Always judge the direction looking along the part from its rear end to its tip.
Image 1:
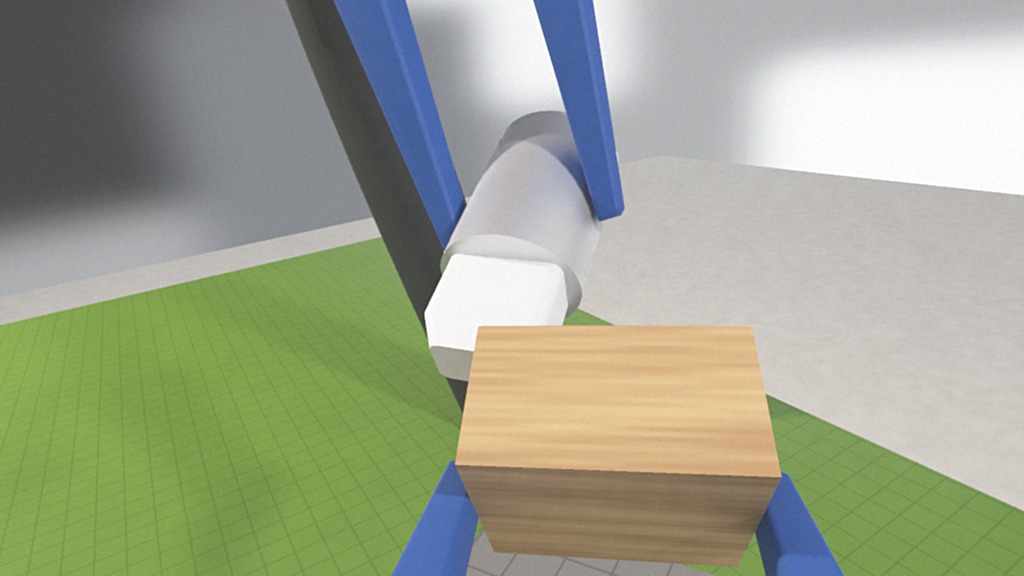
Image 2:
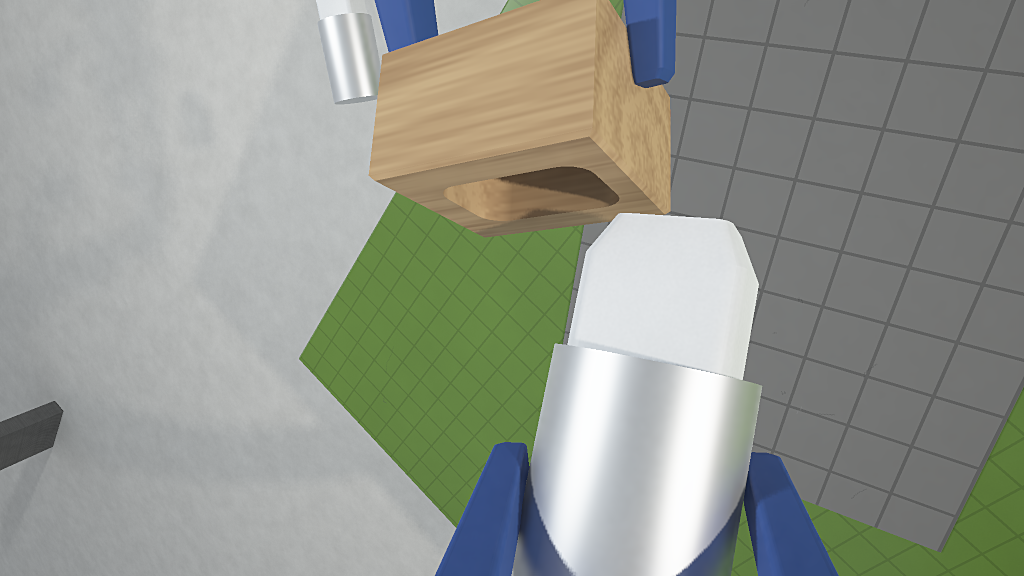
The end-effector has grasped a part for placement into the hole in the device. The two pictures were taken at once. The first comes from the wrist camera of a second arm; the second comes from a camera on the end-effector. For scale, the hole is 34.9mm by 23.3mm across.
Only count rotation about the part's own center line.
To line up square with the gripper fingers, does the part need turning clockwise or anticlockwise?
clockwise
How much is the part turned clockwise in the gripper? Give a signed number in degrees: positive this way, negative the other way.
-19
